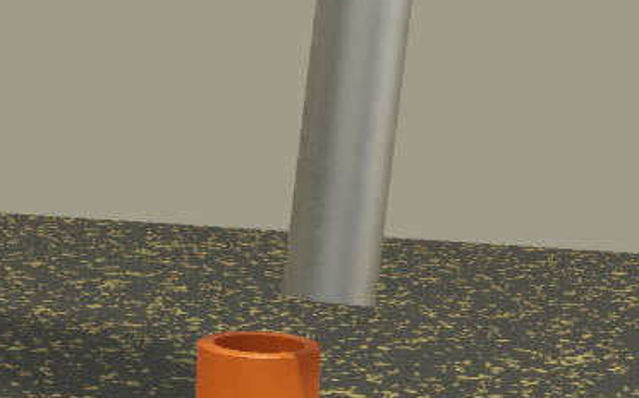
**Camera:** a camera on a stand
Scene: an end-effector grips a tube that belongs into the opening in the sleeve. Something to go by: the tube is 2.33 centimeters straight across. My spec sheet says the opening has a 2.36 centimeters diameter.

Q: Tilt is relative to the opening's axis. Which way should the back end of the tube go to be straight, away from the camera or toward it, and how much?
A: Toward the camera, 7 degrees.
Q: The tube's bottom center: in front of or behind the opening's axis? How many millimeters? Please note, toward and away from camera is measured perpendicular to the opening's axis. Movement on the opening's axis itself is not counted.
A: 9.1 mm in front
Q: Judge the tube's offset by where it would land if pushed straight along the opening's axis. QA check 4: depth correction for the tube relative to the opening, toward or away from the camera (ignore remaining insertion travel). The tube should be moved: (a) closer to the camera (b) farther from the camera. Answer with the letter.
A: b
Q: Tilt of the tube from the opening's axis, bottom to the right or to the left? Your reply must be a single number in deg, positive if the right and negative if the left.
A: -4
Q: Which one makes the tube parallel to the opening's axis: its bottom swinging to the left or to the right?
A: right
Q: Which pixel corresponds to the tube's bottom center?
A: x=328, y=300
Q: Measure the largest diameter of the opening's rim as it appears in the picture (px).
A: 92
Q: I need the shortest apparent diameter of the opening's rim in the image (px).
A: 18
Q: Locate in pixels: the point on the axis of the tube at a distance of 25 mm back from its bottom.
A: x=340, y=199
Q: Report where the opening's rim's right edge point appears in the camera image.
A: x=305, y=345
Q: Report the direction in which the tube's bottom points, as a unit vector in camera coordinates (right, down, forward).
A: [-0.11, 0.99, 0.09]
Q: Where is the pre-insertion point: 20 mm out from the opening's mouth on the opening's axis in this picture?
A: x=262, y=266
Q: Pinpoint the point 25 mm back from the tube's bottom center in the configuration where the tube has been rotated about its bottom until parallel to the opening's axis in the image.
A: x=333, y=200
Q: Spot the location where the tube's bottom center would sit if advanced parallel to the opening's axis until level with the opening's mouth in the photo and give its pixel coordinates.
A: x=325, y=353
